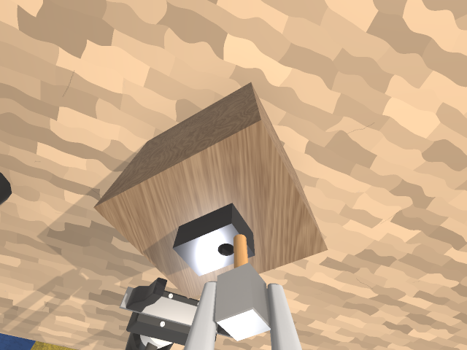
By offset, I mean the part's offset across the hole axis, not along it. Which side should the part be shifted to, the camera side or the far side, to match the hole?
The far side, 10.5 mm.
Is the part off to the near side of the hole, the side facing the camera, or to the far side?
near
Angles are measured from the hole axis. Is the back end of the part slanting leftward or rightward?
It slants rightward.
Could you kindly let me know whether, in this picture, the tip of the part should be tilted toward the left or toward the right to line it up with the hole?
The tip should be tilted toward the right.
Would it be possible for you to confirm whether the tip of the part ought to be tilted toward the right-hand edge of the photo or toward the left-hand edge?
It ought to be tilted toward the right-hand edge.
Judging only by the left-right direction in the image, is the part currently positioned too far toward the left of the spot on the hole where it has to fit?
No
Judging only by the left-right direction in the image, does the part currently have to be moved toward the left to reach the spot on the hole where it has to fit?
Yes
